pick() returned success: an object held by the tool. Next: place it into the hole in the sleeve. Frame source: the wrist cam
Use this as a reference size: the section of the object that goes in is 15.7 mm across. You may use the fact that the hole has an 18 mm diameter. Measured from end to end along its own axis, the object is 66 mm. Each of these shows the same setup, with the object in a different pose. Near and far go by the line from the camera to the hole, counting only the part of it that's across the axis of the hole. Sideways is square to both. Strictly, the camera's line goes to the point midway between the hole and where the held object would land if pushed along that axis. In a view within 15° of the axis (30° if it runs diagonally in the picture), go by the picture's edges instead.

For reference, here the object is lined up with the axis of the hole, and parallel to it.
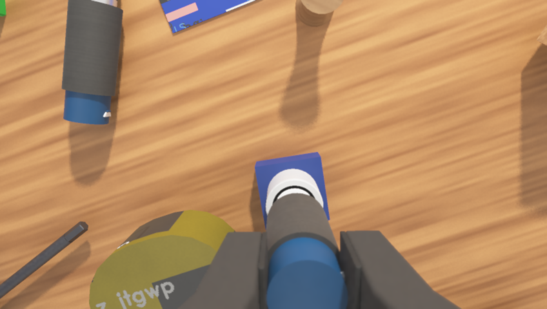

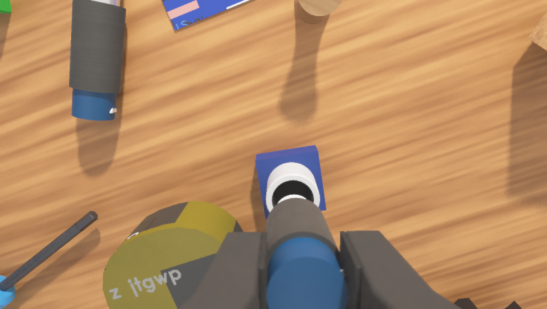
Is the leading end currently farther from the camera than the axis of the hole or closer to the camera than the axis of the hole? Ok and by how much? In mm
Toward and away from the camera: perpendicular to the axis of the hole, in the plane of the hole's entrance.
Farther, 2.0 mm
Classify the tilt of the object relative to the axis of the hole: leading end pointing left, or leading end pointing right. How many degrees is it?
Left, 1°
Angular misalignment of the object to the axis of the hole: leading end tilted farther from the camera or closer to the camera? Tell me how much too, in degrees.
Farther, 6°
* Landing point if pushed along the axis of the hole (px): (292, 204)
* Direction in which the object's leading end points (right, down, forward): [0.01, -0.11, 0.99]
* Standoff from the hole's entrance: 9.9 mm

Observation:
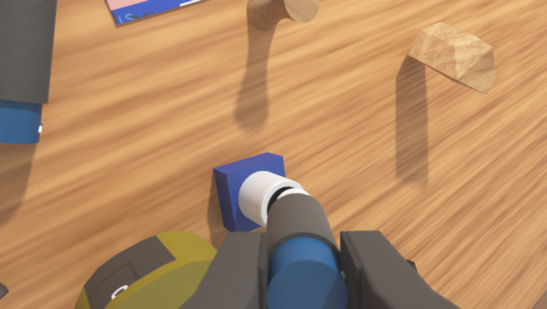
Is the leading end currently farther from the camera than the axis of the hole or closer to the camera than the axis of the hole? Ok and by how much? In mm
Closer, 1.0 mm
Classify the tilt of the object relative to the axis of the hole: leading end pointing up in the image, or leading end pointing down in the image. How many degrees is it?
Up, 15°
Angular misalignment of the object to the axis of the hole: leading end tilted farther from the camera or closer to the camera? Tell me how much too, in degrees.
Farther, 31°
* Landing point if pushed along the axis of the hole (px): (284, 202)
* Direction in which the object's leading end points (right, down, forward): [0.01, -0.16, 0.99]
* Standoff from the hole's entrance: 6.7 mm

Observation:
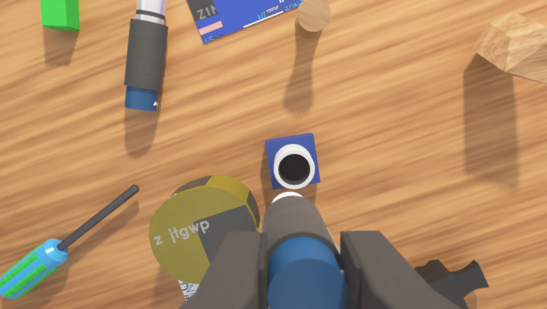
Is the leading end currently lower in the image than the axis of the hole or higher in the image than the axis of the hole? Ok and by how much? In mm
Lower, 3.8 mm
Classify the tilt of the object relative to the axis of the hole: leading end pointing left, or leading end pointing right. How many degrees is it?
Left, 2°
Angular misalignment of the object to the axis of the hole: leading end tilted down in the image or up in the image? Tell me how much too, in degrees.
Down, 2°
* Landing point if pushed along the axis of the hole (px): (286, 176)
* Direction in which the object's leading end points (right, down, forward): [-0.02, -0.14, 0.99]
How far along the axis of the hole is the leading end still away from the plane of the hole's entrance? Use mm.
Unclear from nearly end-on: roughly 47 to 69 mm. A look from the side would help.
